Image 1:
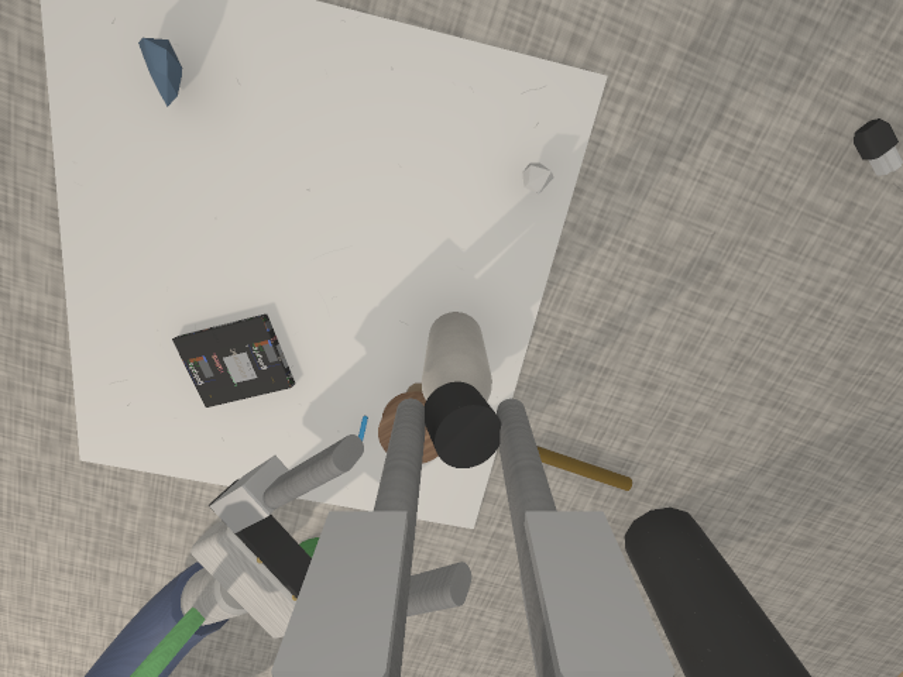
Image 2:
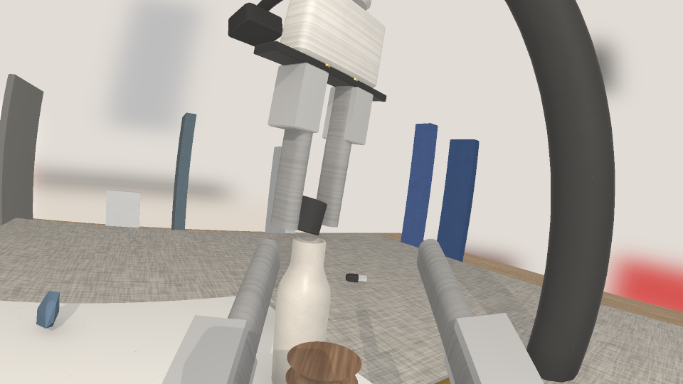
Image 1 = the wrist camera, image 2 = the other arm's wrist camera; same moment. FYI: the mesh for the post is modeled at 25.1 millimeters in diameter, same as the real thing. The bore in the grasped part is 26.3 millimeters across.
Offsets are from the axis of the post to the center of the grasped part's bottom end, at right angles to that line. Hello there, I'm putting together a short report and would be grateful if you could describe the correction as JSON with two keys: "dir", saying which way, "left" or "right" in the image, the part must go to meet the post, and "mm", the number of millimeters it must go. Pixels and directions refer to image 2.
{"dir": "right", "mm": 8.1}

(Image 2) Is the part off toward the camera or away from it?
away

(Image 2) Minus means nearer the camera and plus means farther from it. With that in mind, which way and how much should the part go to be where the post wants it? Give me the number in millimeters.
-4.6 mm

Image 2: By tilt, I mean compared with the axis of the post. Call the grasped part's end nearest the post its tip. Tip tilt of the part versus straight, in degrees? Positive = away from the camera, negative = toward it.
-12°

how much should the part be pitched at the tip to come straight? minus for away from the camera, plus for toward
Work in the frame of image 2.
-12°

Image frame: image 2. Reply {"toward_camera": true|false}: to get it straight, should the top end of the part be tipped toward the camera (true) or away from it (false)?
{"toward_camera": true}

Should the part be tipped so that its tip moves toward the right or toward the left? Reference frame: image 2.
Its tip should move toward the right.

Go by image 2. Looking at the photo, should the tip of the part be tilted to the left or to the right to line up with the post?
To the right.
